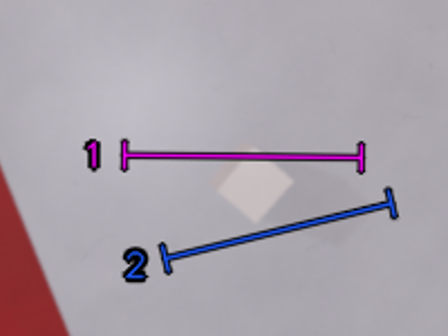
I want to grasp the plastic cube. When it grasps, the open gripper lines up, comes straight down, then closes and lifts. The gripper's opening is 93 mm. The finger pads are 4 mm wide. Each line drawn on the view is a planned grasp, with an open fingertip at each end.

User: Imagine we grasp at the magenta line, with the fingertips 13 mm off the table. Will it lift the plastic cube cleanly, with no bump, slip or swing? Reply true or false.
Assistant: false
